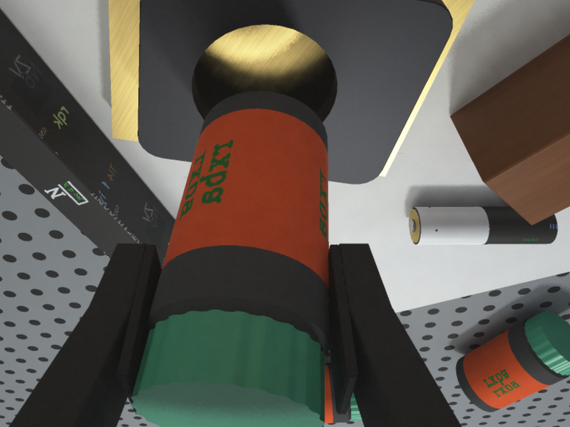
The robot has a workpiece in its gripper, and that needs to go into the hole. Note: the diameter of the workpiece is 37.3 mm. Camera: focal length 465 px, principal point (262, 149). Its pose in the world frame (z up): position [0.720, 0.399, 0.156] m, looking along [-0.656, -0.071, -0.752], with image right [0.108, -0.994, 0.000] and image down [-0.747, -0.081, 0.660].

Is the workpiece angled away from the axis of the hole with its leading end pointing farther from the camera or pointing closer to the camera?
closer
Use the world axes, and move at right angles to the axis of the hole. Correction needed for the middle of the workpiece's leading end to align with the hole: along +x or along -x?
+x
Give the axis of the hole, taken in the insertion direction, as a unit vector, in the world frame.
[0.00, 0.00, -1.00]
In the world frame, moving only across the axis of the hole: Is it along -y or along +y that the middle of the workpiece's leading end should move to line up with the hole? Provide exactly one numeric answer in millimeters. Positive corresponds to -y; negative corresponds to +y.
-0.8
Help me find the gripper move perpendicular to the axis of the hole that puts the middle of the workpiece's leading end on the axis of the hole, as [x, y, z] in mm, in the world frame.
[7.1, 0.8, 0.0]
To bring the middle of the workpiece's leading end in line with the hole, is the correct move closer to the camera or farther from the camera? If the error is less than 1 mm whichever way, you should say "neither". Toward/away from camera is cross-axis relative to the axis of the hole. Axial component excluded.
closer
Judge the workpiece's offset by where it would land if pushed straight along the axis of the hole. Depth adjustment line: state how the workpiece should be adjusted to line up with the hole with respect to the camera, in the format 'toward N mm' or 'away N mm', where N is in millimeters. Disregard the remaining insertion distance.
toward 7.1 mm
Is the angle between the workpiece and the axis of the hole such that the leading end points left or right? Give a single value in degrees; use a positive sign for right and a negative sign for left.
5.4
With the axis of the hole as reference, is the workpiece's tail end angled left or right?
left
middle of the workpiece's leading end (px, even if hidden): (264, 137)
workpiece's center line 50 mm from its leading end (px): (244, 289)
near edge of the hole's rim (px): (264, 24)
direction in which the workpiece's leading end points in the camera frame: [0.09, -0.70, 0.71]
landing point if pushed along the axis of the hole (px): (264, 110)
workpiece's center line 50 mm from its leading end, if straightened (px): (265, 283)
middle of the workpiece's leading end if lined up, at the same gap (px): (264, 118)
